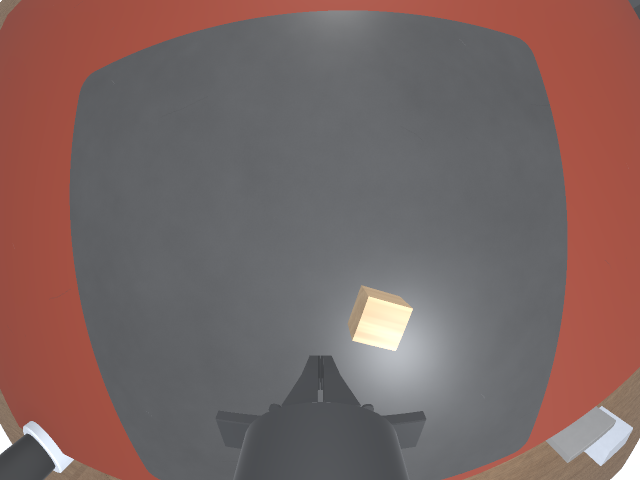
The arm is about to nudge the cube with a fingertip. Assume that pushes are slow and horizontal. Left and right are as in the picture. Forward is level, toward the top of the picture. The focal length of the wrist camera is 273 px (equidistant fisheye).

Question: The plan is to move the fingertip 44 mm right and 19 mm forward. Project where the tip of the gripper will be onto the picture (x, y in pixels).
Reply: (397, 329)

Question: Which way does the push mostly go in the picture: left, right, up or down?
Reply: right

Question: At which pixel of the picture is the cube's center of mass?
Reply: (378, 317)

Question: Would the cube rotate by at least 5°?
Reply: Yes.
